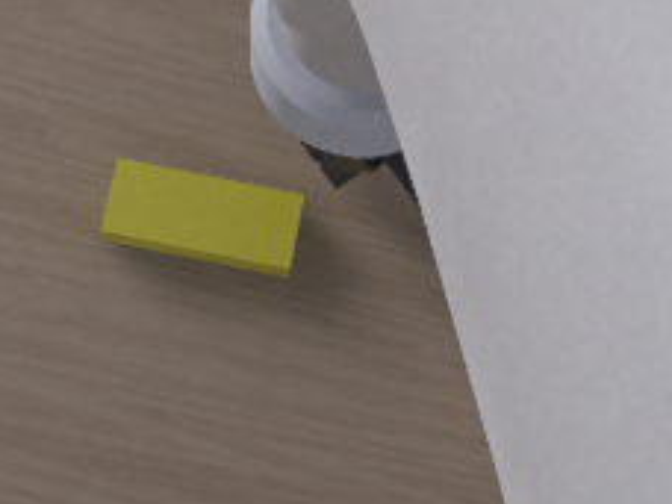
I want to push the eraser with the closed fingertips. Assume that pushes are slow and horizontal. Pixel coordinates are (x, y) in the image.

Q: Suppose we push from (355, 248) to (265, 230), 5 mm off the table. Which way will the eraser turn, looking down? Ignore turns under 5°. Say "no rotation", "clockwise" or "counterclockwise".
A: no rotation
